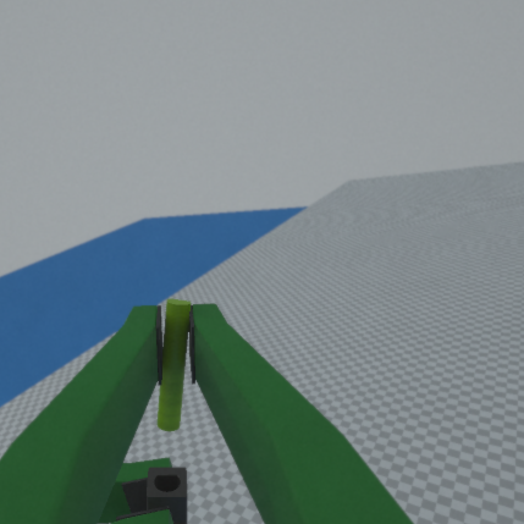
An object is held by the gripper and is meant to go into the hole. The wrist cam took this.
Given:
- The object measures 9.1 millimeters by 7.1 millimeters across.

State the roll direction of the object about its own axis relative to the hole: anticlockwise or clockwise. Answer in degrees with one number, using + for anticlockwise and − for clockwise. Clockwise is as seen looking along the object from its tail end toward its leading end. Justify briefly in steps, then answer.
Across its leading end, its midline runs from (157, 422) to (179, 427)
Matched to the hole, that would run from (156, 423) to (179, 425)
So it's rolled about 14° clockwise
Final answer: -14
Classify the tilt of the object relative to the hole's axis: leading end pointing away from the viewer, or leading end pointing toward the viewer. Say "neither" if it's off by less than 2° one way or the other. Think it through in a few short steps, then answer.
If it were straight, the object would be seen about 55° from end-on
It's seen about 59° from end-on
Its tail end leans 59 - 55 = 4° away from the viewer, so its leading end points toward the viewer
Final answer: toward
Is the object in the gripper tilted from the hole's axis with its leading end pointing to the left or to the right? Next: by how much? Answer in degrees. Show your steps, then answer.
Leading end at (168, 424)
30 mm back along its center line: (174, 351)
If it were straight, that would be at (167, 353)
The difference has a component of 6.9 px to the right
At about 2.66 px/mm, that's 6.9 / 2.66 = 2.6 mm
Its tail end leans asin(2.6 / 30) = 5° that way, so its leading end points to the left
Final answer: left, 5°
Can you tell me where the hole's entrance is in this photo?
(167, 481)
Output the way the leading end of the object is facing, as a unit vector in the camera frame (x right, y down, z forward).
[-0.08, 0.98, 0.16]
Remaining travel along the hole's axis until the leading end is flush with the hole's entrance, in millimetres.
24.3 mm
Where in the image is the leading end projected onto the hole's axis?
(166, 427)
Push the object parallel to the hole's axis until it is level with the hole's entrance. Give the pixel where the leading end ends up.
(168, 478)
